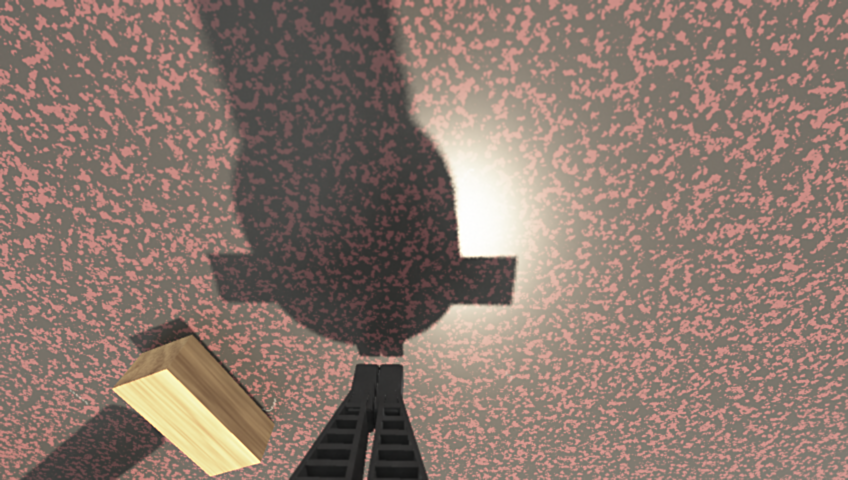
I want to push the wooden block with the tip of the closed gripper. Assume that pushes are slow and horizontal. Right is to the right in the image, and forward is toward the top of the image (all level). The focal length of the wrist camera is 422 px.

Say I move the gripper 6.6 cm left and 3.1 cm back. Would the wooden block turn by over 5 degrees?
Yes.
